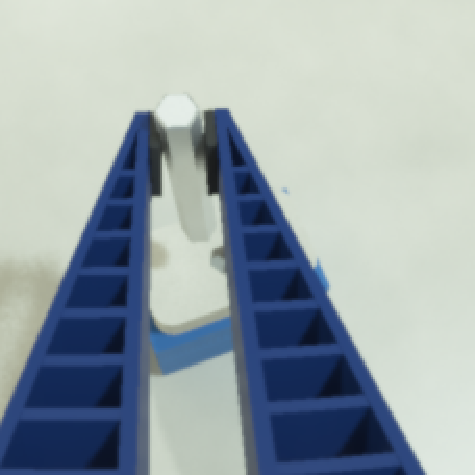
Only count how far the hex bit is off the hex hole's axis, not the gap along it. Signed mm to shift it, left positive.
-7.4 mm
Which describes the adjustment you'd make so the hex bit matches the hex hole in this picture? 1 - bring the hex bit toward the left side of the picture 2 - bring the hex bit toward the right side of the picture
2
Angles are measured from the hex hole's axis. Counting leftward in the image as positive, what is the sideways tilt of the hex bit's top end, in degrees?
3°
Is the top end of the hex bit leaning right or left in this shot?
Left.
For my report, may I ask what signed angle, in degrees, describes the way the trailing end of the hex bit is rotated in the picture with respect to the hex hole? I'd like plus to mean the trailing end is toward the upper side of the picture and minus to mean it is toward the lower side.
+3°
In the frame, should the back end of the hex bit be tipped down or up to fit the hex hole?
down
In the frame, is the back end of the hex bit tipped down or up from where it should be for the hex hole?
up
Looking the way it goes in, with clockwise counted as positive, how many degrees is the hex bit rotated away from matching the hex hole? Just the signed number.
+18
